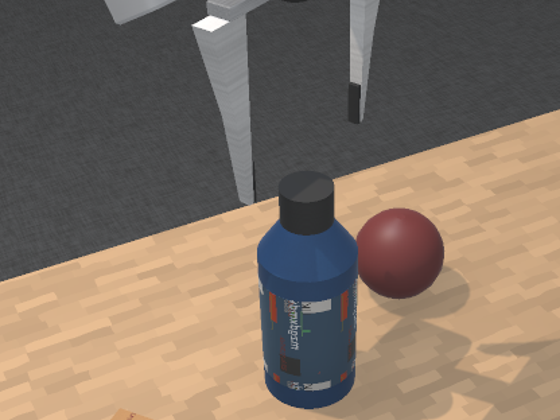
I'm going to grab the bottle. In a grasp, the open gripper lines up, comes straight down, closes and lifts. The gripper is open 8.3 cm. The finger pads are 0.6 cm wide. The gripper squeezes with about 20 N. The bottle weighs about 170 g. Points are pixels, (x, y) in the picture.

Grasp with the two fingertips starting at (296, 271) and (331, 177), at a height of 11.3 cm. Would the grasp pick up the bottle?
Yes
